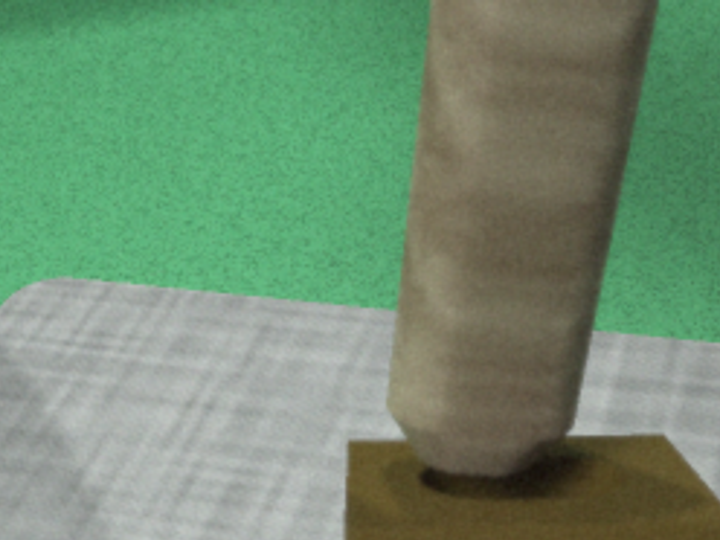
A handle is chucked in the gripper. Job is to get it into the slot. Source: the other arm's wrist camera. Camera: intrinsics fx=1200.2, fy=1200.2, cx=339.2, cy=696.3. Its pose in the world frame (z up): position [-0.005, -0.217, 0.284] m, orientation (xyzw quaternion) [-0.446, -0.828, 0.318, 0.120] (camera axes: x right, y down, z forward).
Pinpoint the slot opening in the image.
(520, 476)
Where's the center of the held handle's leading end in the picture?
(472, 458)
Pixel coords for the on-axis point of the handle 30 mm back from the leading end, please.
(534, 61)
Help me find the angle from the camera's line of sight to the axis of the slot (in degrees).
73°
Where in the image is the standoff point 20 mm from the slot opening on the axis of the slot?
(532, 218)
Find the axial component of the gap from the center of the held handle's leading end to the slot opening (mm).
0.8 mm
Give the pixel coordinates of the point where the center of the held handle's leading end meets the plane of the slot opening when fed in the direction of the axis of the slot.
(472, 468)
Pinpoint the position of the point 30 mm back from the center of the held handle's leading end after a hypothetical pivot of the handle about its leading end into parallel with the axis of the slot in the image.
(483, 57)
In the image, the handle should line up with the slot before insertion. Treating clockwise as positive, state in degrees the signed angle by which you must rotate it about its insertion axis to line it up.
+4°
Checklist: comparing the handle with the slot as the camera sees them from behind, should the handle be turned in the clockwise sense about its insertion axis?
Yes
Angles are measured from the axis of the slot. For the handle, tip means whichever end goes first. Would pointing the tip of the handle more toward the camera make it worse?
No
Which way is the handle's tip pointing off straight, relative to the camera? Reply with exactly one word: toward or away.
away
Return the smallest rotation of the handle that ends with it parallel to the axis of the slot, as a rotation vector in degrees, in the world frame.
[8, -1, 3]
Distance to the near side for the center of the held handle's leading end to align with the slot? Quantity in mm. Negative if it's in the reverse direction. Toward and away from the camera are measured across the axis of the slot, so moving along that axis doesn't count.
+2.3
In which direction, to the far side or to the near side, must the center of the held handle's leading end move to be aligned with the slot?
near side
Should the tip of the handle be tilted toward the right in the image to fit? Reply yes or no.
yes
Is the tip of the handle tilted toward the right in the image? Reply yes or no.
no
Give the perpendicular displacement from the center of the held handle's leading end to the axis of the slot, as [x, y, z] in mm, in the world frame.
[-0.2, 4.6, 0.9]
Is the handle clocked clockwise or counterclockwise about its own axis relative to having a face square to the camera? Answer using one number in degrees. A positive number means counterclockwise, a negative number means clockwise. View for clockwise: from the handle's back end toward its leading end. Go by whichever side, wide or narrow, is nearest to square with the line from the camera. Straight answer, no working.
+11
